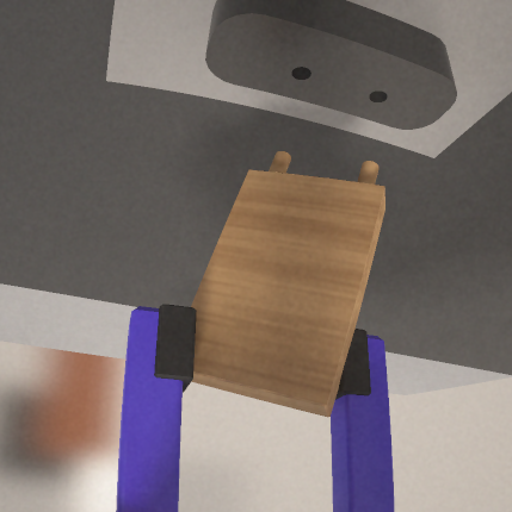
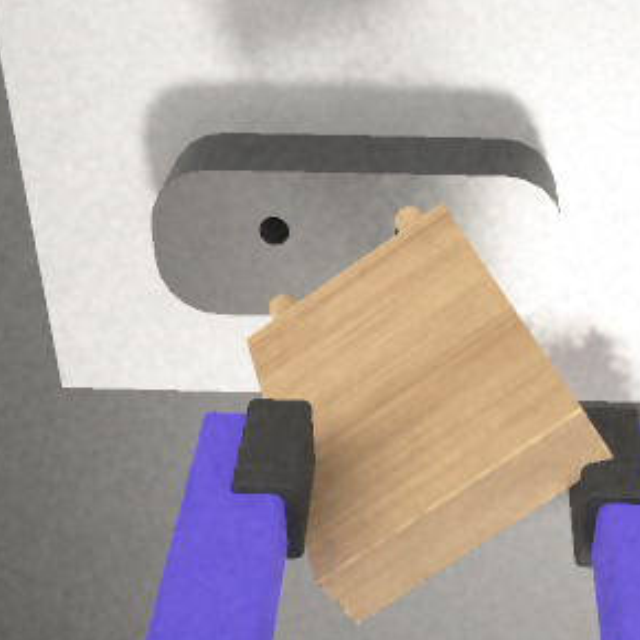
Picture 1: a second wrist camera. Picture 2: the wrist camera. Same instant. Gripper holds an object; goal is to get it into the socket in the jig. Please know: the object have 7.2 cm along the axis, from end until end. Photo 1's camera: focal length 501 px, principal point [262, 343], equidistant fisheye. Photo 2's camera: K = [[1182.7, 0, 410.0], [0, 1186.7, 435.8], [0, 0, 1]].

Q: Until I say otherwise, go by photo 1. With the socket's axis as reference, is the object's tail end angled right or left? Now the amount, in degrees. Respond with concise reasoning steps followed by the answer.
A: Tip at [326, 159]
50 mm back along its center line: [276, 307]
If it were straight, that would be at [328, 323]
The difference has a component of 50.6 px left
At about 3.99 px/mm, that's 50.6 / 3.99 = 12.7 mm
Its tail end leans asin(12.7 / 50) = 15° that way, so its tip points right
Answer: Left, 15°
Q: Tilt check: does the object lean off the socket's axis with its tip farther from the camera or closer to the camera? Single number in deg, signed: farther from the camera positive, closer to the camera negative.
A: 8
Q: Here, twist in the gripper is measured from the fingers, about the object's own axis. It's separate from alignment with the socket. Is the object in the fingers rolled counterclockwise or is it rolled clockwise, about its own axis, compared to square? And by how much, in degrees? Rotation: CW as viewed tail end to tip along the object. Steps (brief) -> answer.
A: Across its tip, its midline runs from [276, 154] to [379, 166]
Square in the fingers, that would run from [278, 136] to [372, 183]
So it's rolled about 32° counterclockwise
Answer: Counterclockwise, 32°
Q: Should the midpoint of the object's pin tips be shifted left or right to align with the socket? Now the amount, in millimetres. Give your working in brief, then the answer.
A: Tip at [326, 159], socket at [341, 84]
Gap along the axis ≈ 26.1 mm
Pushed straight in, it lands at [324, 94]
Its miss has a component of 17.1 px left
Scale that way ≈ 3.18 px/mm
Offset = 17.1 / 3.18 = 5.4 mm
Answer: Right, 5.4 mm
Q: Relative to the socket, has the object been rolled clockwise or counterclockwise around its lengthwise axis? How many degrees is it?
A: Counterclockwise, 32°
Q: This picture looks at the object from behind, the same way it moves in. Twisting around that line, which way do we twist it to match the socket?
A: Clockwise.
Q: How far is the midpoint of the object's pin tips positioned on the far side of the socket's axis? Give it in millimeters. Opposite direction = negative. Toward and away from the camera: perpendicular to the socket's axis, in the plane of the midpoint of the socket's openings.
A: 4.6
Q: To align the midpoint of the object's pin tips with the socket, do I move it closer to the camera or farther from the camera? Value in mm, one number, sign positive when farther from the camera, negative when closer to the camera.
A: -4.6
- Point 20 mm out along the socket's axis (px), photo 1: [344, 133]
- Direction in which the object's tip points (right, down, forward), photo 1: [0.31, -0.90, 0.32]
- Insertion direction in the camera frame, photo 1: [0.04, -0.97, 0.24]
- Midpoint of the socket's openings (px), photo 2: [342, 232]
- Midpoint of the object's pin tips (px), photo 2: [344, 262]
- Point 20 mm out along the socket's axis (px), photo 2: [333, 280]
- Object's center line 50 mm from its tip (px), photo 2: [419, 421]
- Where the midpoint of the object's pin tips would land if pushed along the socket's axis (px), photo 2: [356, 201]
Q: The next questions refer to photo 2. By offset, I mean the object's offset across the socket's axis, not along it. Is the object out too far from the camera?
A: No
